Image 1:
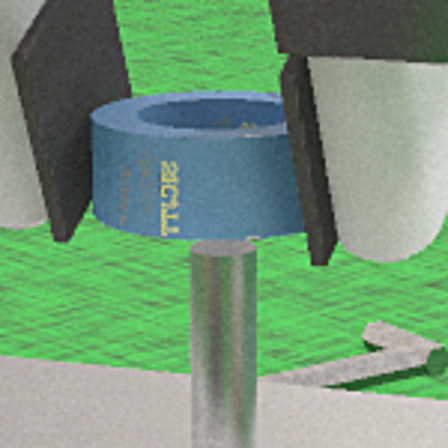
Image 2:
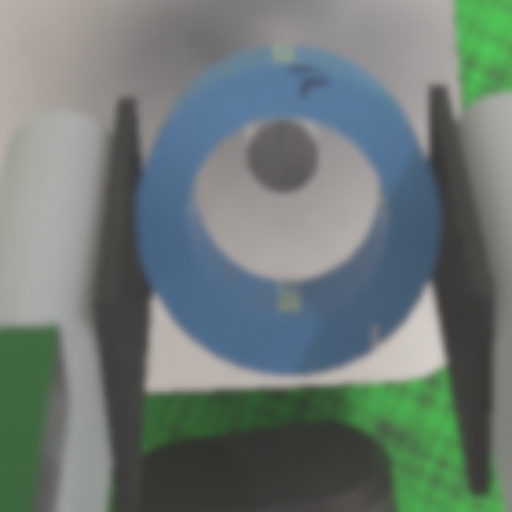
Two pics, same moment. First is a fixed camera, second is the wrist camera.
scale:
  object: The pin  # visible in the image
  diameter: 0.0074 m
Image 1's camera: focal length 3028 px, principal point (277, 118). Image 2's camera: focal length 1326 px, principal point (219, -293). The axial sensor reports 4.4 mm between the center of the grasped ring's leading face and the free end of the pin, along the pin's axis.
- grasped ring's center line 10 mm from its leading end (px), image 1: (218, 122)
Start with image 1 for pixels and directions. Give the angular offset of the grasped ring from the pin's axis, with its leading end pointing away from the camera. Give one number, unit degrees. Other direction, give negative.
-2
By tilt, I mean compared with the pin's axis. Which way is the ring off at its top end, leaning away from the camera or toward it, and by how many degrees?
Away from the camera, 2°
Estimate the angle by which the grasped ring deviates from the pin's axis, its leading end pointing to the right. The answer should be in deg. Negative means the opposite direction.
0
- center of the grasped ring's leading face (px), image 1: (219, 212)
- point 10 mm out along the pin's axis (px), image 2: (284, 187)
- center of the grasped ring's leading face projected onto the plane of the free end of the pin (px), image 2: (286, 172)
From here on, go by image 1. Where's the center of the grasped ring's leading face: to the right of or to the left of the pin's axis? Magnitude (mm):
0.3 mm left
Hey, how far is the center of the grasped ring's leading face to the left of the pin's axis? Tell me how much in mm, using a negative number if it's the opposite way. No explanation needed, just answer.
0.3
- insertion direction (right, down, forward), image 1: [0.00, 0.97, 0.22]
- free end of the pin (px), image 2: (282, 156)
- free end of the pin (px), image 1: (222, 247)
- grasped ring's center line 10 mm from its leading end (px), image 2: (287, 216)
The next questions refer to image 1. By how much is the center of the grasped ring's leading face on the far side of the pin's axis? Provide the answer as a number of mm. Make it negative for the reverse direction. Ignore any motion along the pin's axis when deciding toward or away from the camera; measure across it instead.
-1.6
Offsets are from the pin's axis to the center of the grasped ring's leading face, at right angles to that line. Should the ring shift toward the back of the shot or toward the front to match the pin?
Toward the back
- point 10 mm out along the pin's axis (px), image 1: (222, 159)
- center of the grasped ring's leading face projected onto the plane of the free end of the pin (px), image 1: (219, 251)
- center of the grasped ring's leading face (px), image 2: (286, 185)
